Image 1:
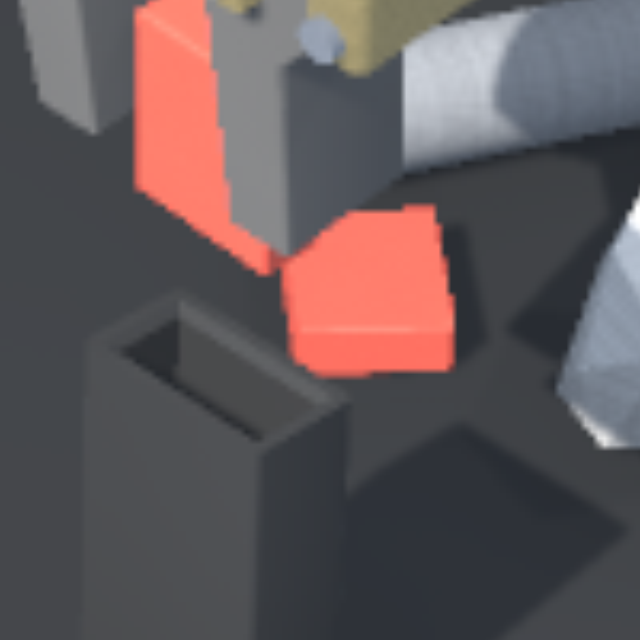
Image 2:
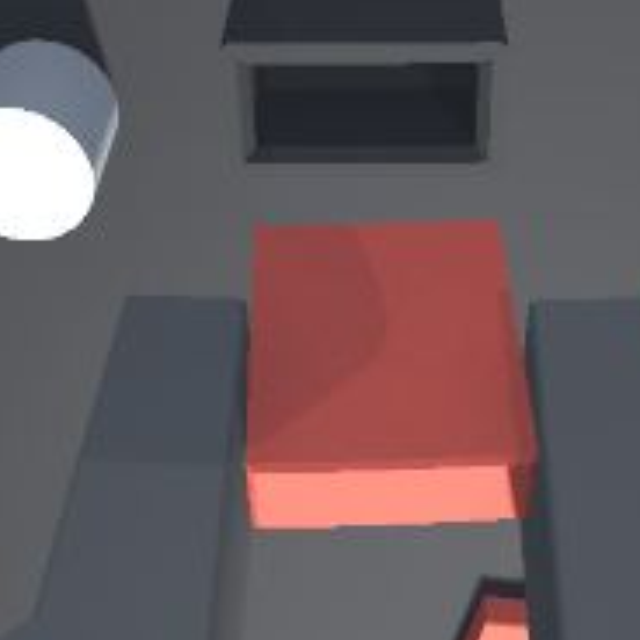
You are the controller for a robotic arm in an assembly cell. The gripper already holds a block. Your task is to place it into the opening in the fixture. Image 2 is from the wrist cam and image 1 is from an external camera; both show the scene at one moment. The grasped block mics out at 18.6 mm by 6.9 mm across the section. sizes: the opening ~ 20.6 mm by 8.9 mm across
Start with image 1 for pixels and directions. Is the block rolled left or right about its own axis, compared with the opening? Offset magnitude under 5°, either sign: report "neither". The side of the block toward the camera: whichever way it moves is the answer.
neither
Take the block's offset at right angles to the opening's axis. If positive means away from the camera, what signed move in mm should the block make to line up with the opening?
+1 mm
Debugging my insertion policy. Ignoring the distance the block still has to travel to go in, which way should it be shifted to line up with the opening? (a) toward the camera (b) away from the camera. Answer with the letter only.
b
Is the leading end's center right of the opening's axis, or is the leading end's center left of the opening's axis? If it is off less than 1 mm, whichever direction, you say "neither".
neither
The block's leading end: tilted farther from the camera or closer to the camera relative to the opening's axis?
farther
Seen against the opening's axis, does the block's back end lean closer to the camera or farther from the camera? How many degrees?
6° closer
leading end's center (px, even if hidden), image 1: (226, 219)
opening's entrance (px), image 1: (217, 369)
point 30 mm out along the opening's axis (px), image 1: (225, 132)
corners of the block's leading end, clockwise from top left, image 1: (145, 190), (188, 164), (308, 248), (266, 275)
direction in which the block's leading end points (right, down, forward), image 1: [-0.01, 0.72, 0.70]
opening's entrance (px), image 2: (364, 112)
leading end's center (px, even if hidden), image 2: (376, 252)
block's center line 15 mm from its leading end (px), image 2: (385, 395)
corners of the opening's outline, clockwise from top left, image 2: (248, 70), (479, 68), (476, 152), (254, 153)
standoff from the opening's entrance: 20 mm
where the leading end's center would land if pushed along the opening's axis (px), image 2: (378, 118)
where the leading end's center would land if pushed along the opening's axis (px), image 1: (221, 377)
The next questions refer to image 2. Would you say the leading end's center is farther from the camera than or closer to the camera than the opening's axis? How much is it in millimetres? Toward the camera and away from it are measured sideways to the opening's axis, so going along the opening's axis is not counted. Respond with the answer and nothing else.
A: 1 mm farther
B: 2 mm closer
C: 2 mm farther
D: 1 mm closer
A
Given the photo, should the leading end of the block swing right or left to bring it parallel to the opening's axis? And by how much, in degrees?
3° right
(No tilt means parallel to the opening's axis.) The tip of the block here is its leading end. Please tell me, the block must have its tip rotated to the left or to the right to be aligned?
To the right.
